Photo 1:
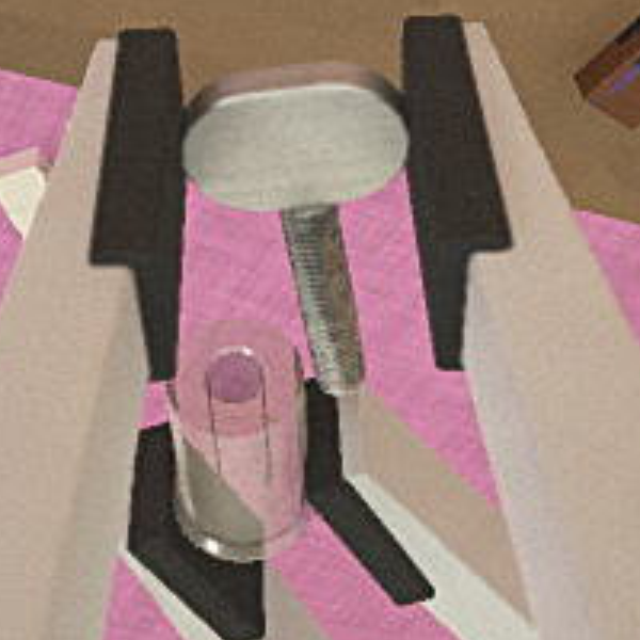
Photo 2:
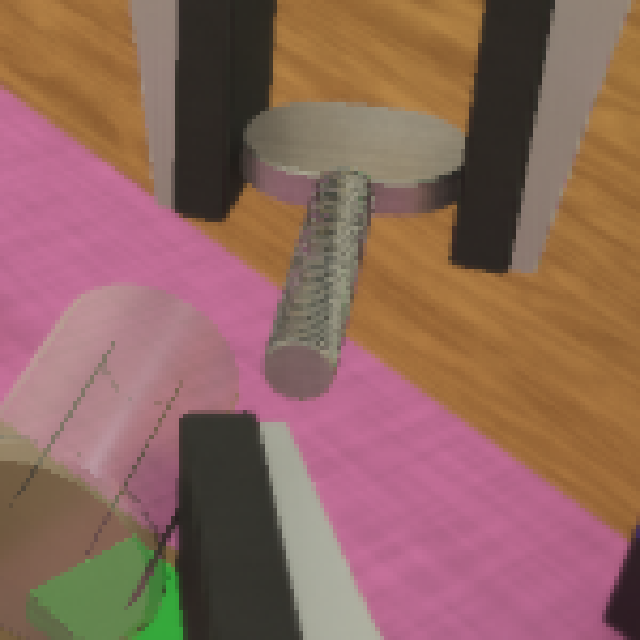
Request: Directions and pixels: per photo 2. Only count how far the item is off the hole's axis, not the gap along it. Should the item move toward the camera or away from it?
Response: away
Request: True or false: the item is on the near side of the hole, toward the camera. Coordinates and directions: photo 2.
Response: True
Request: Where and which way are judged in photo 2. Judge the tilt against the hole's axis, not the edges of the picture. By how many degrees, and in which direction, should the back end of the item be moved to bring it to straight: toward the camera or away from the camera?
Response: 3°, toward the camera
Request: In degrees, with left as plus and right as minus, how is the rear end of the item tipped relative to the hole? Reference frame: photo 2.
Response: +6°
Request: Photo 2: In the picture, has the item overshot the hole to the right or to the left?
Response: It has overshot to the right.
